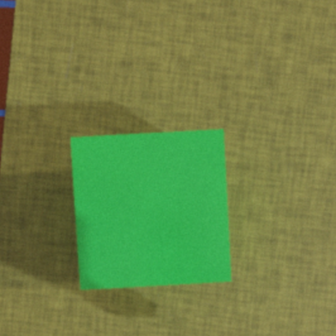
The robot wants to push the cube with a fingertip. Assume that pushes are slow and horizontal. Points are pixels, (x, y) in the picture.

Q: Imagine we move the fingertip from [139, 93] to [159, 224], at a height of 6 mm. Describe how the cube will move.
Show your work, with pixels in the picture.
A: In the picture, it goes mostly down.
The center of mass is at [155, 214]. Projected to the push's height, it's at [158, 217].
The push's line passes through the center of mass.
Pushing down, through the center of mass, slides it with almost no turn.
Answer: It slides along with almost no turn.
